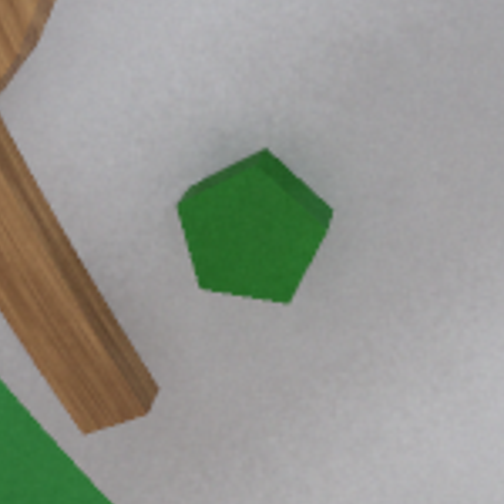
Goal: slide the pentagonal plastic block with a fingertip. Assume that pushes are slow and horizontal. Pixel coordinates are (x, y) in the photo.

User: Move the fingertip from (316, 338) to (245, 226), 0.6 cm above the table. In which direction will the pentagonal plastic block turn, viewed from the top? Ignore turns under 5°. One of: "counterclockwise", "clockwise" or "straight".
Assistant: straight
